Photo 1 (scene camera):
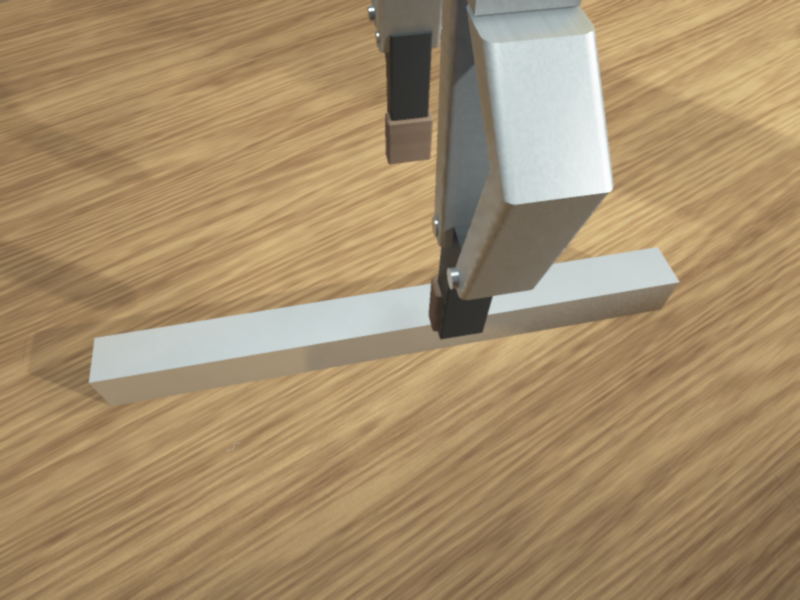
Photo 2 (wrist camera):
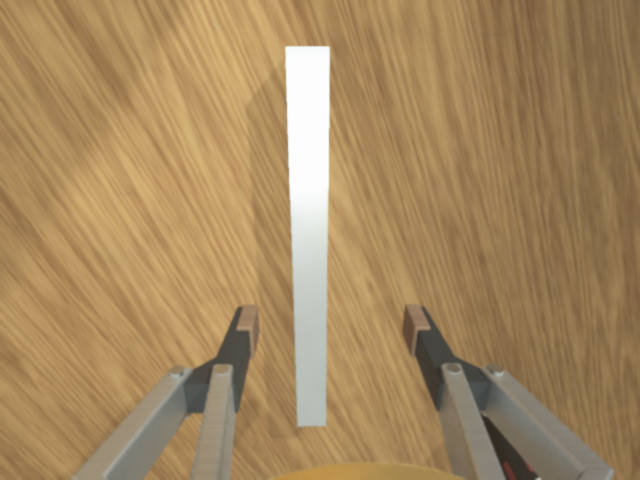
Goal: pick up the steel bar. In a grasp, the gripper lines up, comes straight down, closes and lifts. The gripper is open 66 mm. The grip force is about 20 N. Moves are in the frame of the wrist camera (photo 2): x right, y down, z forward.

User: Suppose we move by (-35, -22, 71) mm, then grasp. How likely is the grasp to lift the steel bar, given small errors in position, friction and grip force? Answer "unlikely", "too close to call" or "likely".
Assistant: too close to call
